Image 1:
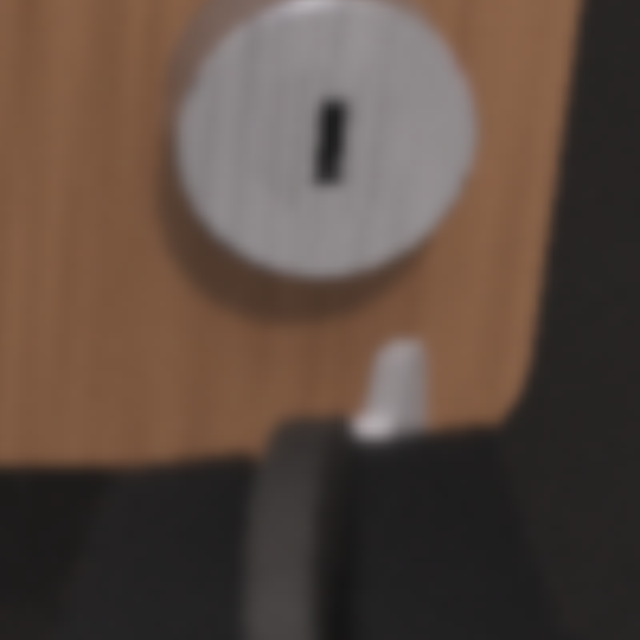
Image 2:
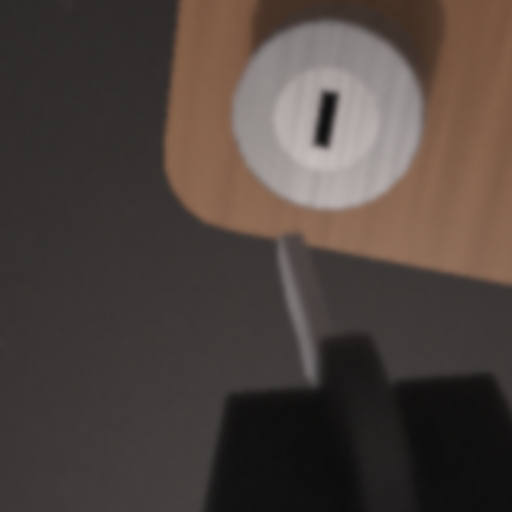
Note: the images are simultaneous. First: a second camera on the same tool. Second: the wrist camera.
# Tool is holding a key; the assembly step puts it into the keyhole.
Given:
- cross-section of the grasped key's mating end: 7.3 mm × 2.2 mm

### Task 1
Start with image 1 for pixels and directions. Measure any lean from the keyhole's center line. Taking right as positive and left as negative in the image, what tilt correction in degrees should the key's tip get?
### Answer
-14°

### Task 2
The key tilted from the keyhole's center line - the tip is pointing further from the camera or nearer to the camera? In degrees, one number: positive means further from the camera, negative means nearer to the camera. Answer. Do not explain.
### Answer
10

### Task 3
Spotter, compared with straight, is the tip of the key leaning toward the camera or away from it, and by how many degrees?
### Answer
Away from the camera, 10°

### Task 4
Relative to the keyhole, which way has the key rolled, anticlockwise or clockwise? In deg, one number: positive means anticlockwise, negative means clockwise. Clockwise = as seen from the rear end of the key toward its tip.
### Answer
13

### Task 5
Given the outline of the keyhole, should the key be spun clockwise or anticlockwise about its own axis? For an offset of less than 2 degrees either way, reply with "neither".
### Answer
Clockwise

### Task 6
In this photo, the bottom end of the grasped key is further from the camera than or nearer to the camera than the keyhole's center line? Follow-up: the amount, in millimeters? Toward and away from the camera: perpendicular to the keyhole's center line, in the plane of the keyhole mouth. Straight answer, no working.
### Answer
1.2 mm nearer

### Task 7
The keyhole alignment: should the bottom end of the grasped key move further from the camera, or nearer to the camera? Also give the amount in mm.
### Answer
1.2 mm further

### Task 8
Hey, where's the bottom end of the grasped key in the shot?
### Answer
(408, 357)

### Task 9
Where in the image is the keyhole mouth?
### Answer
(330, 142)

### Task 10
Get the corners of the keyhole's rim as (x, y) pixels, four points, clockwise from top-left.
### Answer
(319, 97), (349, 99), (340, 185), (311, 185)

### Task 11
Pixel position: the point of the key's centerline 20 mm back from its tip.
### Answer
(376, 486)

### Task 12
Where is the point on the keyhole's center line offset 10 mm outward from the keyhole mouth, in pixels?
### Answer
(352, 188)

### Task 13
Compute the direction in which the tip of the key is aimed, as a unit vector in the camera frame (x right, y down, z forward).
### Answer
[-0.01, -0.37, 0.93]

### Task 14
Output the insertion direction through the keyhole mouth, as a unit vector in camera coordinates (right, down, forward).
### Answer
[-0.30, -0.42, 0.86]

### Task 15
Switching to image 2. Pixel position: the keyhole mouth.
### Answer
(325, 119)

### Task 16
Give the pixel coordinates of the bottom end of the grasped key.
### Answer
(289, 252)

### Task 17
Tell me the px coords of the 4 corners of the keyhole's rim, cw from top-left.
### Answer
(321, 89), (340, 92), (330, 149), (311, 146)

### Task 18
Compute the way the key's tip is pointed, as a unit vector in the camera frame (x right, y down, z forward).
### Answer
[-0.04, -0.58, 0.82]

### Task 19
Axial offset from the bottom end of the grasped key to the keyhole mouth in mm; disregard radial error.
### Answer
41.2 mm

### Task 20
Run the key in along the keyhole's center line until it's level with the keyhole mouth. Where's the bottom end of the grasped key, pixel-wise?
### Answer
(340, 125)

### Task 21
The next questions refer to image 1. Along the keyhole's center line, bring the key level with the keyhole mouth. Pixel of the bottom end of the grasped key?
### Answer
(306, 137)
